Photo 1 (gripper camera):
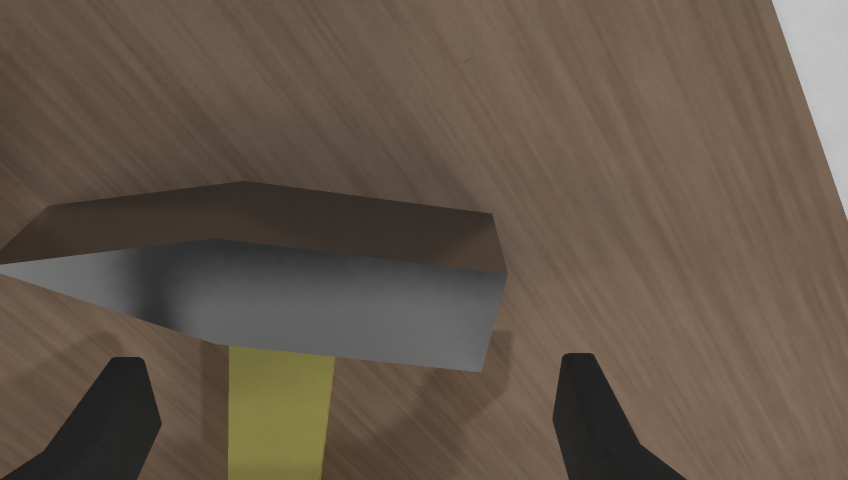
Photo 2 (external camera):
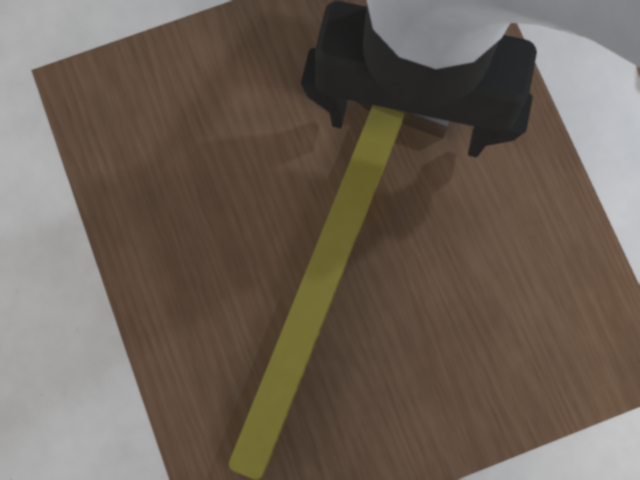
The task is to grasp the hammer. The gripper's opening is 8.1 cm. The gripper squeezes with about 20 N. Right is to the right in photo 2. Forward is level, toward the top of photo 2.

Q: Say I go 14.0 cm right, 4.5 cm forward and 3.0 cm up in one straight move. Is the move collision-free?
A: Yes.
